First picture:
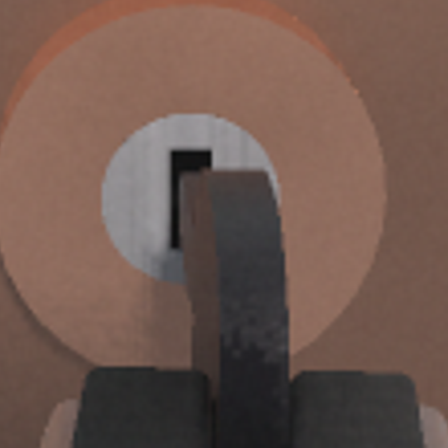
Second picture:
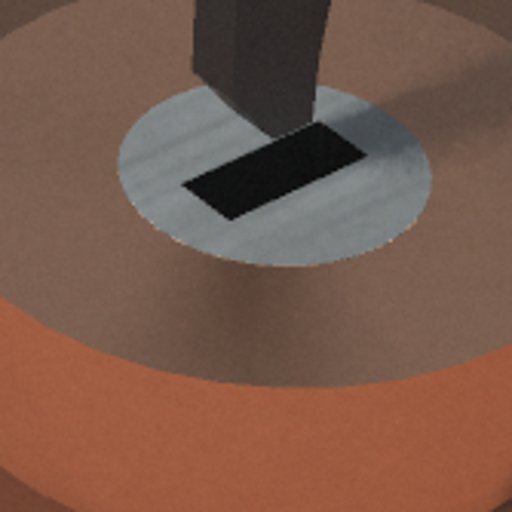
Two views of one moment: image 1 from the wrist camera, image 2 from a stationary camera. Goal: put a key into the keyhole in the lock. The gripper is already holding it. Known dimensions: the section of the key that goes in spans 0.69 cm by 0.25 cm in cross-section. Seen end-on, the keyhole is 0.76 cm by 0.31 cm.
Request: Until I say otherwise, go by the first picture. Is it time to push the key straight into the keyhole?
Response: Yes. It's lined up and straight, so guide it straight in.
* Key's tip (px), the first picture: (195, 209)
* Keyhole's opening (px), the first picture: (190, 199)
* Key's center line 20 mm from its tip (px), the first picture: (215, 295)
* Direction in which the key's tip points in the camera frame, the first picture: [-0.08, -0.27, 0.96]
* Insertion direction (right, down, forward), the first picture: [-0.08, -0.28, 0.96]
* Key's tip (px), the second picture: (273, 117)
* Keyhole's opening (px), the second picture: (275, 171)
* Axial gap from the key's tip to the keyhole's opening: 3 mm
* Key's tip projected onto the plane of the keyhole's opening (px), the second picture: (270, 168)
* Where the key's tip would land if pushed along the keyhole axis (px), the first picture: (194, 199)
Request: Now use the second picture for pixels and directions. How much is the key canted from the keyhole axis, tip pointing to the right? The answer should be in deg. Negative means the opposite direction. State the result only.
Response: 1
